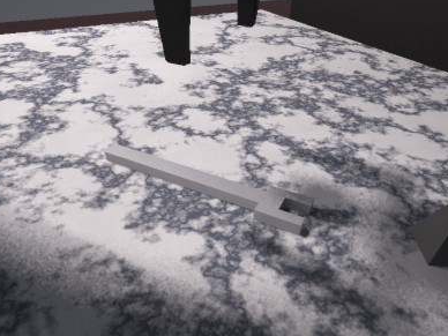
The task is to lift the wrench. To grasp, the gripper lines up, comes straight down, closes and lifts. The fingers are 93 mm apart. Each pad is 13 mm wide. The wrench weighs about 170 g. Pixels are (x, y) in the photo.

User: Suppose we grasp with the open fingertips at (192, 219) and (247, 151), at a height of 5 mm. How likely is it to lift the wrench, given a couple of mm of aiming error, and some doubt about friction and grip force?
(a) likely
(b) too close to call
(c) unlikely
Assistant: a
